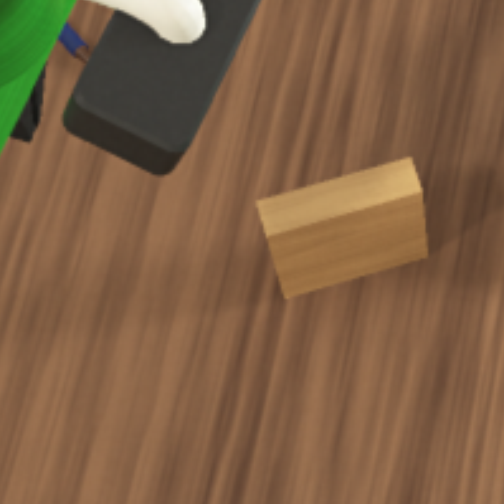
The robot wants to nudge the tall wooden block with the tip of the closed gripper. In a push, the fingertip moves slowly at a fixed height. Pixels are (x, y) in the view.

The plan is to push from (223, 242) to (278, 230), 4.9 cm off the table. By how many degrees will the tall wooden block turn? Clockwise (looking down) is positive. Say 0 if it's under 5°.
0
